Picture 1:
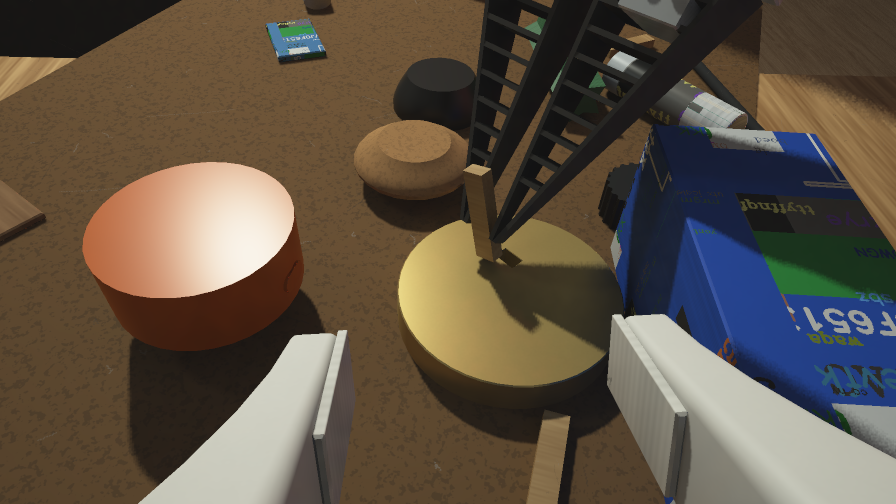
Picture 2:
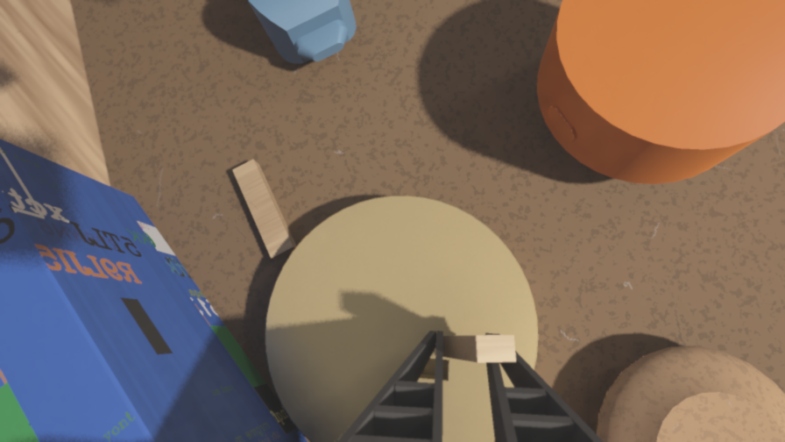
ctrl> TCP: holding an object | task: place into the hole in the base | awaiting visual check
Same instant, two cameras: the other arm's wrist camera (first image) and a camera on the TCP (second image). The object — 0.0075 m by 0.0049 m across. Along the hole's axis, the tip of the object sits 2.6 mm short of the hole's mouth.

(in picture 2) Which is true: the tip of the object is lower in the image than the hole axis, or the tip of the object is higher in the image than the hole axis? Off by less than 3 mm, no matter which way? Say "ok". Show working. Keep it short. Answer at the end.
Leading end at (448, 345), hole at (433, 368)
Gap along the axis ≈ 2.6 mm
Pushed straight in, it lands at (448, 345)
Its miss has a component of 23.8 px toward the top of the picture
Scale that way ≈ 3.97 px/mm
Offset = 23.8 / 3.97 = 6.0 mm
=> higher
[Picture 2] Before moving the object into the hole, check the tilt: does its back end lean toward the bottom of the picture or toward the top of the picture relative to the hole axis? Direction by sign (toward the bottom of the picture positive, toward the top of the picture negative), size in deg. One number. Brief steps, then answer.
Leading end at (448, 345)
30 mm back along its center line: (490, 348)
If it were straight, that would be at (449, 350)
The difference has a component of 2.1 px toward the top of the picture
At about 5.4 px/mm, that's 2.1 / 5.4 = 0.4 mm
Its back end leans asin(0.4 / 30) = 1° that way, so its leading end points toward the bottom of the picture
=> -1
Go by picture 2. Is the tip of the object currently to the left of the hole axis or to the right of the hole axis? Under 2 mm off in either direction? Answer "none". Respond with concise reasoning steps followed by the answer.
Leading end at (448, 345), hole at (433, 368)
Gap along the axis ≈ 2.6 mm
Pushed straight in, it lands at (448, 345)
Its miss has a component of 15.7 px right
Scale that way ≈ 3.81 px/mm
Offset = 15.7 / 3.81 = 4.1 mm
=> right
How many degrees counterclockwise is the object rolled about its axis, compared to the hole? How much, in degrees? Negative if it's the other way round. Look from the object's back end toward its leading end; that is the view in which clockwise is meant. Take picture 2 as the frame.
5
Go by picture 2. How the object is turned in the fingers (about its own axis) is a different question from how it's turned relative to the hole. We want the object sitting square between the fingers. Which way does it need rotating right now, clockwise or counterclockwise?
It needs rotating clockwise, by 4°.
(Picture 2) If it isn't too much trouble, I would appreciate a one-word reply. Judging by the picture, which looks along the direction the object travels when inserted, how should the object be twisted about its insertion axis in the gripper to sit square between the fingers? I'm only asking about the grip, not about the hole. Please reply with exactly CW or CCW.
CW
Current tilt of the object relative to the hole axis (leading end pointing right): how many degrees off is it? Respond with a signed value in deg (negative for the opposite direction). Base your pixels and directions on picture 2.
-15
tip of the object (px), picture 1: (489, 255)
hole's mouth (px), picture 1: (509, 257)
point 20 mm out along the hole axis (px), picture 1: (516, 214)
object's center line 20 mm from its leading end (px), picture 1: (482, 205)
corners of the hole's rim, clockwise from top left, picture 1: (495, 255), (505, 248), (522, 260), (512, 267)
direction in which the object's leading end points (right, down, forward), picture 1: [0.16, 0.80, 0.58]
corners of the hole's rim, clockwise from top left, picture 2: (418, 357), (448, 359), (447, 380), (417, 377)
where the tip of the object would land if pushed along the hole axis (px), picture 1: (488, 260)
